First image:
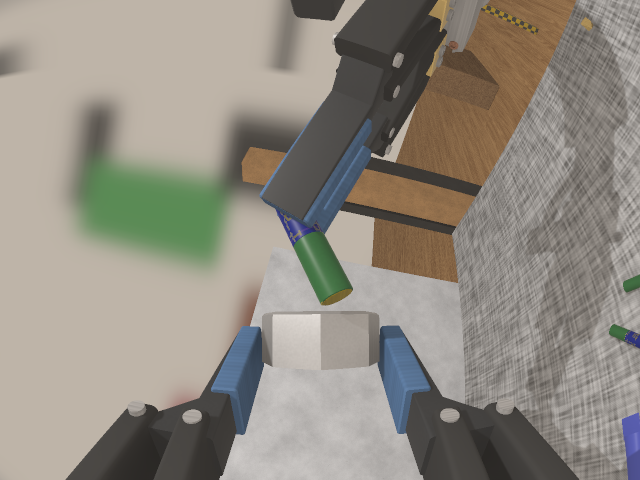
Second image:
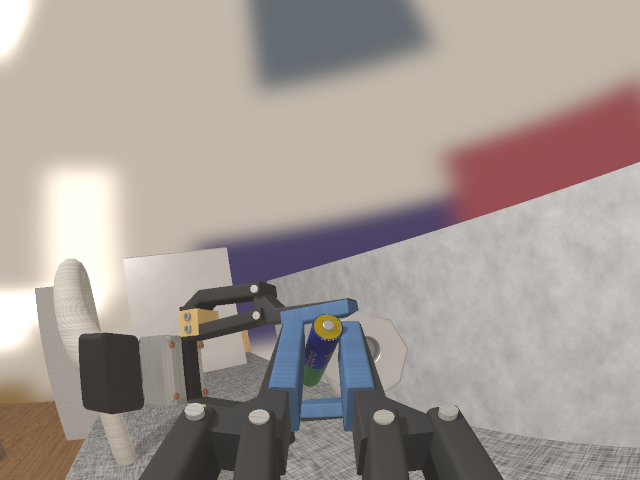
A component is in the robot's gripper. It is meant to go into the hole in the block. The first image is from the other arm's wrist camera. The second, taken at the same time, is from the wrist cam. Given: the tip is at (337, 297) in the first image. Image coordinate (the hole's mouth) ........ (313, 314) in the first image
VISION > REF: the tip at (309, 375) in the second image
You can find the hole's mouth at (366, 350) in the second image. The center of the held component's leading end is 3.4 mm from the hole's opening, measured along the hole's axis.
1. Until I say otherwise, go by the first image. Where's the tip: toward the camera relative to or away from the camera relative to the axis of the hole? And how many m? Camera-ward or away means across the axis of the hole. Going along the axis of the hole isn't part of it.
toward, 0.0278 m
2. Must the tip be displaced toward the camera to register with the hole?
no
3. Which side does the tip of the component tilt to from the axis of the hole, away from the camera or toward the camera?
toward
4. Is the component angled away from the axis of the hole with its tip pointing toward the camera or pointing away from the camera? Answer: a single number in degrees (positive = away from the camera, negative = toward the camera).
-11
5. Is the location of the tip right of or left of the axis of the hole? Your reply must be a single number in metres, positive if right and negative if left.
0.0079
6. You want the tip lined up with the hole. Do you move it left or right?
left
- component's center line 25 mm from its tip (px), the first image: (302, 228)
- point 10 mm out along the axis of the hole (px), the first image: (313, 287)
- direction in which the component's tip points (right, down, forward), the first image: [0.42, 0.81, -0.41]
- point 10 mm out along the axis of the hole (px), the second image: (371, 350)
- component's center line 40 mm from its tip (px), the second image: (325, 332)
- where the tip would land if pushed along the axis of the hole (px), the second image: (308, 375)
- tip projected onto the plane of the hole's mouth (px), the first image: (337, 309)
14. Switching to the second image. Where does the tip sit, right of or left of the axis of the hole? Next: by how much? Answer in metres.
left, 0.0266 m
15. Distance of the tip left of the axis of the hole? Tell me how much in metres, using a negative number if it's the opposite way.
0.0266
